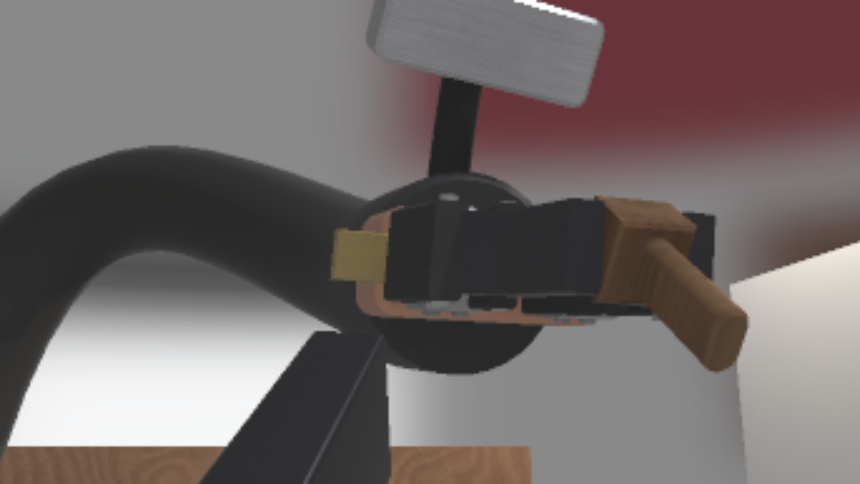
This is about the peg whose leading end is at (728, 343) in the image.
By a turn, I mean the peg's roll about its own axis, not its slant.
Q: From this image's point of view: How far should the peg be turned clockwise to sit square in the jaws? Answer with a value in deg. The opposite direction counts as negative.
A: 1
